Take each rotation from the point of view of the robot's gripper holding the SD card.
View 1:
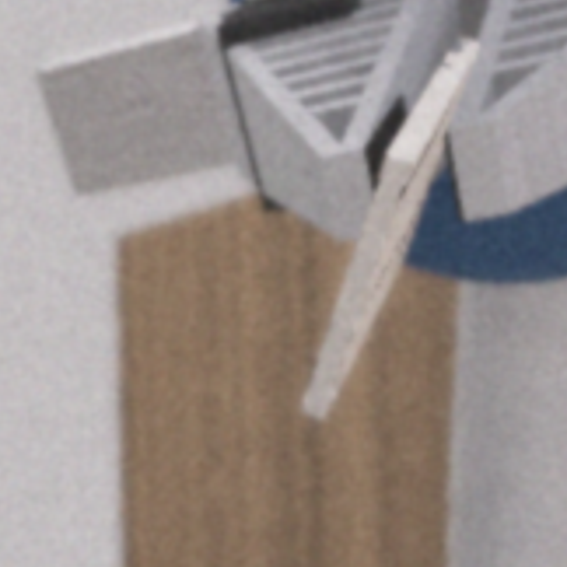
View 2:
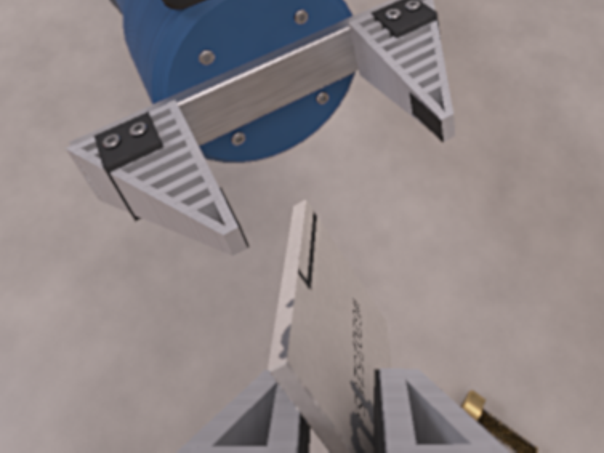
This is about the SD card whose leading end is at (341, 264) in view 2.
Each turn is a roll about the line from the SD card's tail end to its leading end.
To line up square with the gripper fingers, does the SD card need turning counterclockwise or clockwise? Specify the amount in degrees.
Clockwise, 30°
